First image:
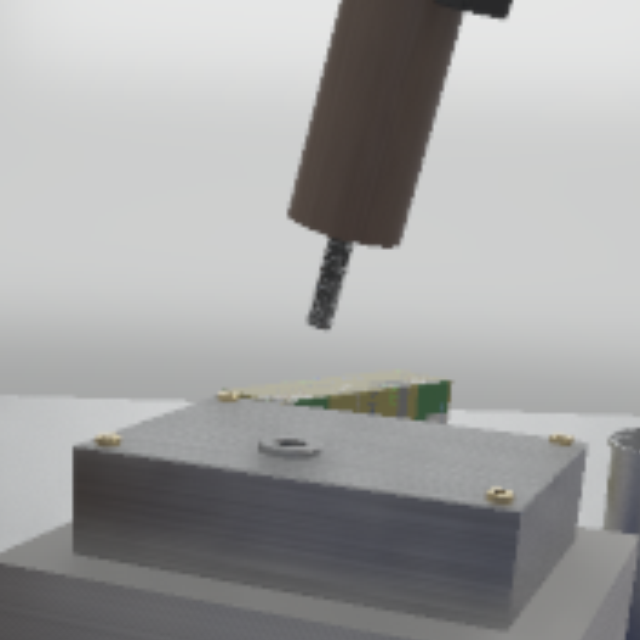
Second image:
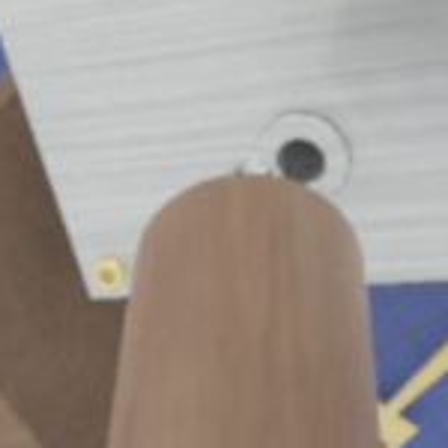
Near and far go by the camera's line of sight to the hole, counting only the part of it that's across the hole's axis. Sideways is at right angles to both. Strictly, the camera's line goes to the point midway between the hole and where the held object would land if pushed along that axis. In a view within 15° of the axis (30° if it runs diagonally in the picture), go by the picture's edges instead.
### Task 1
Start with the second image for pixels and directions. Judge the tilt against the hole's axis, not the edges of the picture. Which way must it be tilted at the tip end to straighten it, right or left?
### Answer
right
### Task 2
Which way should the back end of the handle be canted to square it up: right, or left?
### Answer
It should be canted left.
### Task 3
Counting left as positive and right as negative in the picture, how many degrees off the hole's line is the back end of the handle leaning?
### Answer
-13°
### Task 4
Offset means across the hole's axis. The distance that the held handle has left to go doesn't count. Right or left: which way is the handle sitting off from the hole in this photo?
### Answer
left
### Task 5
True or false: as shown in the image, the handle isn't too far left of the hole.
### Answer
False
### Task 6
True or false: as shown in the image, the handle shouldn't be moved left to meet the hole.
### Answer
True
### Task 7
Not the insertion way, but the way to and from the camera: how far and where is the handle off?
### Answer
9.1 mm too close to the camera
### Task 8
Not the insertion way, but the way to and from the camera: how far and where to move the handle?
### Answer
9.1 mm farther from the camera
